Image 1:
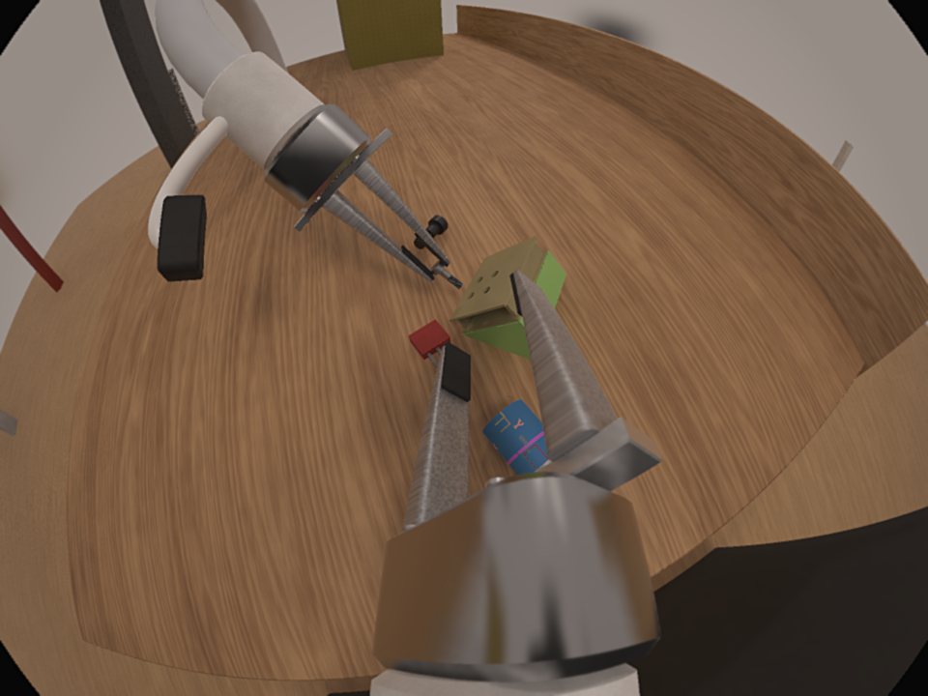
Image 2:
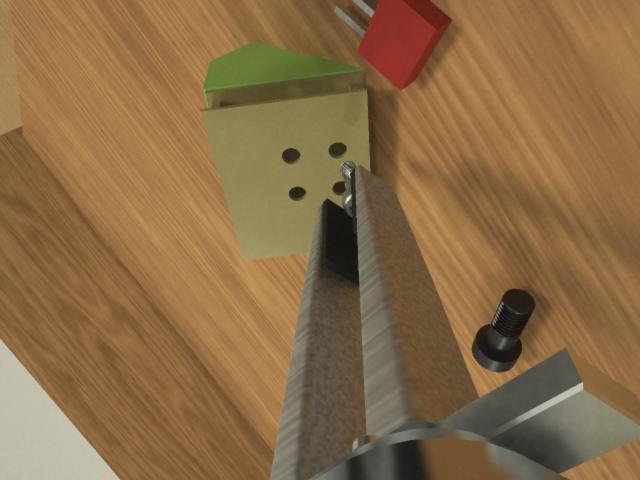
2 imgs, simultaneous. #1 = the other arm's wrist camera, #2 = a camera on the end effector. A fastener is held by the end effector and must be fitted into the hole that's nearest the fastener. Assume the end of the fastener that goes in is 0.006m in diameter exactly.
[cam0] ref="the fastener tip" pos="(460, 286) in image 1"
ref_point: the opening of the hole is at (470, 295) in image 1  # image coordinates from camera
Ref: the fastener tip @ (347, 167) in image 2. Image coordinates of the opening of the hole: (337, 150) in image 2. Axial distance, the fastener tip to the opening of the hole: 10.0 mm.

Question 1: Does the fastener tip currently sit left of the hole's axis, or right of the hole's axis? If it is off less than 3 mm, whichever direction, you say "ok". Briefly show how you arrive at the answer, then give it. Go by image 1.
Leading end at (460, 286), hole at (470, 295)
Gap along the axis ≈ 10.0 mm
Pushed straight in, it lands at (469, 295)
Its miss has a component of 0.6 px left
Scale that way ≈ 1.3 px/mm
Offset = 0.6 / 1.3 = 0.5 mm
Final answer: ok

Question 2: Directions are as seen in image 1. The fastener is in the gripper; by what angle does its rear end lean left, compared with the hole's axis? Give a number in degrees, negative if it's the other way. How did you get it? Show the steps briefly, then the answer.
Leading end at (460, 286)
20 mm back along its center line: (440, 270)
If it were straight, that would be at (442, 268)
The difference has a component of 2.7 px left
At about 1.34 px/mm, that's 2.7 / 1.34 = 2.0 mm
Its rear end leans asin(2.0 / 20) = 6° that way, so its leading end points right
Final answer: 6

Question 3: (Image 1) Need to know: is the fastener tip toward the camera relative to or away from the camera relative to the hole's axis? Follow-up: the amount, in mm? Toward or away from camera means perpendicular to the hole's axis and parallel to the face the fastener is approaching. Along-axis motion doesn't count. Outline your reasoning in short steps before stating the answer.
Image 1: leading end at (460, 286), hole at (470, 295)
Image 2: leading end at (347, 167), hole at (337, 150)
Let g be the gap along the axis, d the offset away from image 1's camera, and s the offset to the right in image 1
s ≈ -0.4 mm
In image 1 it looks 10.3 mm out along the axis: 0.93 g + 0.37 d = 10.3
In image 2 it looks 2.4 mm across the axis (right is positive): 0.74 d - 0.67 s = 2.4
Solving: g = 9.9 mm, d = 2.9 mm
Final answer: away, 2.9 mm

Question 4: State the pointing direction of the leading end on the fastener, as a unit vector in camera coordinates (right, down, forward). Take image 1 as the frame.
[0.73, 0.53, 0.43]

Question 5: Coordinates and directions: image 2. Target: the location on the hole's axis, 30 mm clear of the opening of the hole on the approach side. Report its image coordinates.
(346, 198)

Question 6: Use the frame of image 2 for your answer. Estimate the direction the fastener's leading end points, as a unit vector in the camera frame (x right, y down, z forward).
[-0.13, -0.60, 0.79]

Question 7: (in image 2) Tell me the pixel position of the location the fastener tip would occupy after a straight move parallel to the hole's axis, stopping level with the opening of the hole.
(344, 153)

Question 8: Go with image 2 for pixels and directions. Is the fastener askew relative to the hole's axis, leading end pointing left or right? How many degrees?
left, 4 degrees
